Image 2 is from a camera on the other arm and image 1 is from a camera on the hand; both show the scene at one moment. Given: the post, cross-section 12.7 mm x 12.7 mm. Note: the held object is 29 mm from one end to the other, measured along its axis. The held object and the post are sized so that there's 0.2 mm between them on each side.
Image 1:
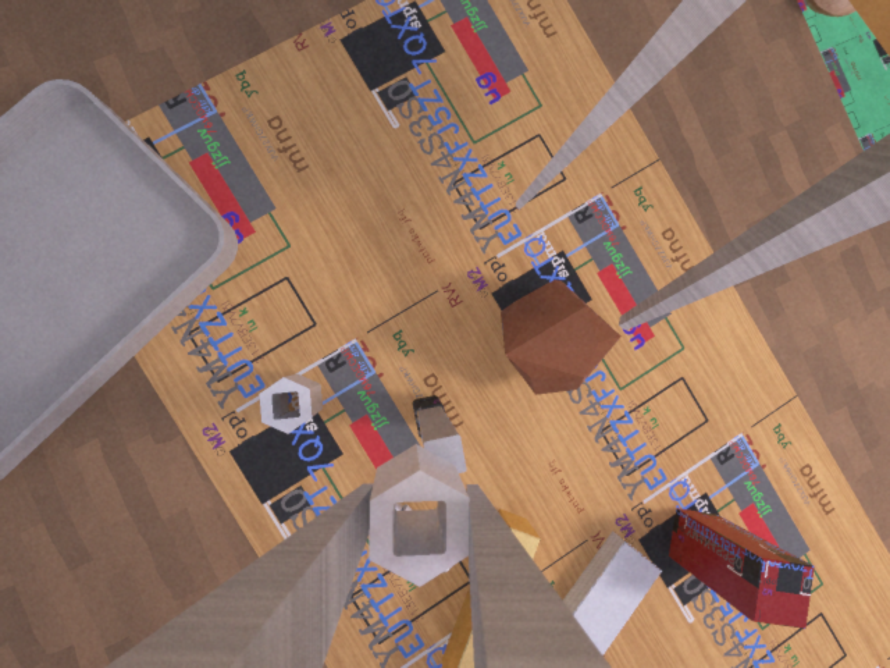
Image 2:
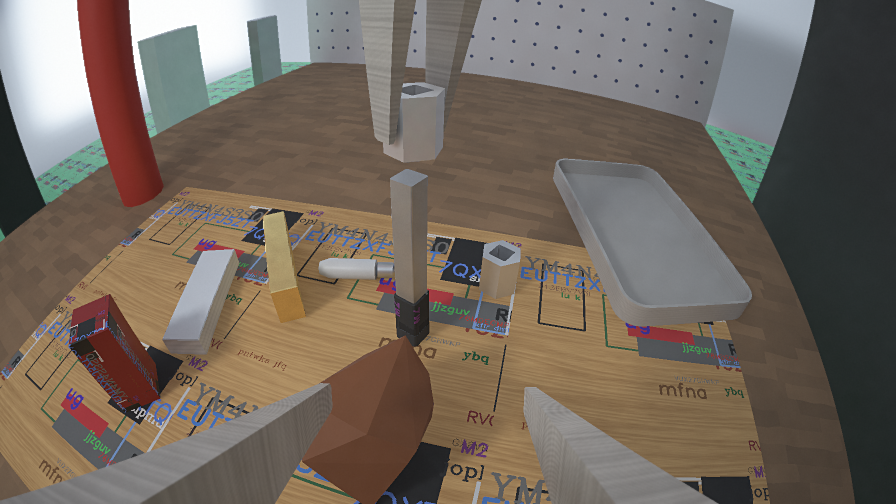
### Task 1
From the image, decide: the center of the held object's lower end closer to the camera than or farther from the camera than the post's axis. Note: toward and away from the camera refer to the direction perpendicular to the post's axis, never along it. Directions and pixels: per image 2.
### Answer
farther
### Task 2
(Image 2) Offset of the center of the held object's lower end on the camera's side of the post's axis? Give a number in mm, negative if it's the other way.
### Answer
-12.4
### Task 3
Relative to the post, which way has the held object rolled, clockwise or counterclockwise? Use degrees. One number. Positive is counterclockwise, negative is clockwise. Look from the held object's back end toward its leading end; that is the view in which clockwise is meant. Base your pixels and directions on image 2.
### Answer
-11
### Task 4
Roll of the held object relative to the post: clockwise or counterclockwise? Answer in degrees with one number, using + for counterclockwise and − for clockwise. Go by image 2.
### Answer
-11
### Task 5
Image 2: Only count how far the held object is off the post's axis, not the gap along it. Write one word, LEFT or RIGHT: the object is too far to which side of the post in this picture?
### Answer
RIGHT
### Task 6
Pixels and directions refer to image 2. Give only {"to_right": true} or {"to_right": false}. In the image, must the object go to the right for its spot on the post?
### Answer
{"to_right": false}
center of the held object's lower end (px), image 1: (416, 489)
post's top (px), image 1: (445, 457)
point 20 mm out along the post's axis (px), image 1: (451, 474)
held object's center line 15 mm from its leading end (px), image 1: (417, 506)
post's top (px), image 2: (408, 177)
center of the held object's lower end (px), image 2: (413, 150)
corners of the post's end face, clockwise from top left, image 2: (389, 178), (406, 168), (428, 175), (411, 186)
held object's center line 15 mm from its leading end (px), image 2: (413, 120)
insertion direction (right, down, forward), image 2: [-0.04, 0.78, 0.62]
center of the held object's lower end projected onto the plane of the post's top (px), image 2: (413, 165)
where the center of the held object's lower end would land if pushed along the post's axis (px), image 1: (415, 481)
